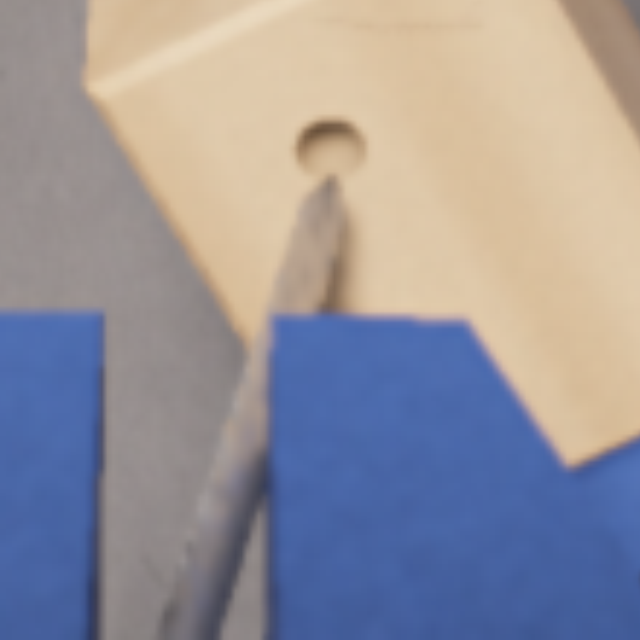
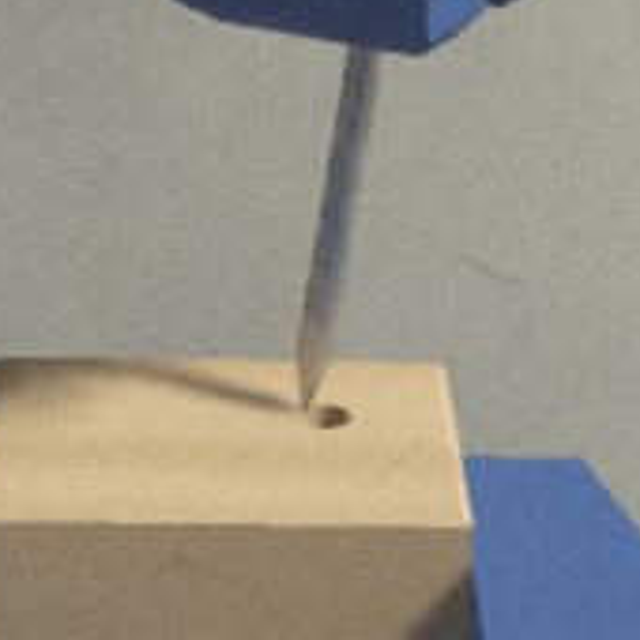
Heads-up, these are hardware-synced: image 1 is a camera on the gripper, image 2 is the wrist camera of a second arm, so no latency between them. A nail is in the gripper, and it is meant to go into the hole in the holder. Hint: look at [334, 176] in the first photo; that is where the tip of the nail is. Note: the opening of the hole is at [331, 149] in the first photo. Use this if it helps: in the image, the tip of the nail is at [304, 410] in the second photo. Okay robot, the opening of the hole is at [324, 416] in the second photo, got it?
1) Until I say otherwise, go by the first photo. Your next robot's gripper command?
Swing the nail's tail end 10 degrees to the right and 5 degrees further from the camera, pivoting on its tip. Shift the nail 1.3 mm nearer to the camera. Then guide it straight in.
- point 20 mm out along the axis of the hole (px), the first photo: [343, 398]
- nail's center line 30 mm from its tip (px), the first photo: [224, 521]
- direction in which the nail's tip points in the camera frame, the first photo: [0.17, -0.24, 0.96]
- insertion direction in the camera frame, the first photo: [-0.01, -0.31, 0.95]
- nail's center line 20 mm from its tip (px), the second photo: [358, 95]
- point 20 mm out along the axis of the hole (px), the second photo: [332, 107]
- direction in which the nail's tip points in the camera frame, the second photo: [-0.16, 0.98, 0.06]
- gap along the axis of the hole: 0.2 mm
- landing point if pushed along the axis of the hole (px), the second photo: [304, 412]
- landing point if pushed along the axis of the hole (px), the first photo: [334, 174]
